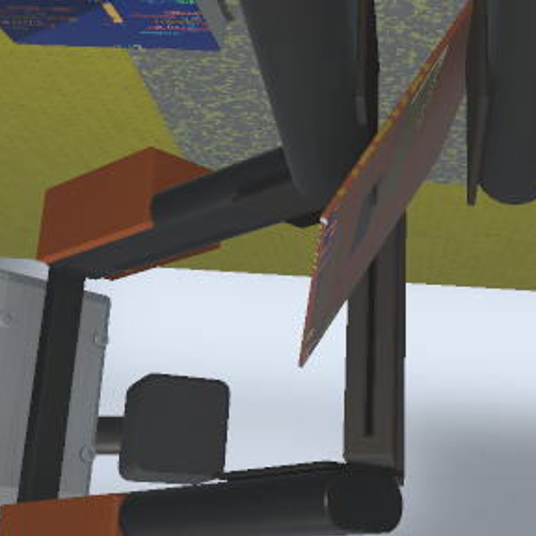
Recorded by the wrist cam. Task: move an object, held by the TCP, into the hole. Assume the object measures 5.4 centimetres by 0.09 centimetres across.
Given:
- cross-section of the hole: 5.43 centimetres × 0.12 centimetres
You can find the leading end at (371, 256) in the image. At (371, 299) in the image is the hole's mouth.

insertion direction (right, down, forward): [0.00, 0.37, 0.93]
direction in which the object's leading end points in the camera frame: [-0.14, 0.36, 0.92]
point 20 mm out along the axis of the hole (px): (366, 269)
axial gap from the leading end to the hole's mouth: 2.1 mm
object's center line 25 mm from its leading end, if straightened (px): (365, 214)
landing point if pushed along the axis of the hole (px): (372, 260)
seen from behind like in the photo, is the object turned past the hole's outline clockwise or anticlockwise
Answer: clockwise
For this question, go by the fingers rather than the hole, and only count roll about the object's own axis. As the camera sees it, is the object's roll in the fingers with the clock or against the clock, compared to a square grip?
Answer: with the clock
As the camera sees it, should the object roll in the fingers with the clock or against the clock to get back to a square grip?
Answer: against the clock
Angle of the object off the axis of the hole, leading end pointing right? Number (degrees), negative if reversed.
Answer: -8
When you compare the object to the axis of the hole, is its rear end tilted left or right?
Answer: right
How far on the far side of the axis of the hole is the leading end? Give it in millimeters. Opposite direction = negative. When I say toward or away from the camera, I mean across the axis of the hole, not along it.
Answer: 8.3
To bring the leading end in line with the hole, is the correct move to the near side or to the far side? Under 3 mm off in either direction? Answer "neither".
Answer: near side
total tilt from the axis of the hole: 8 deg
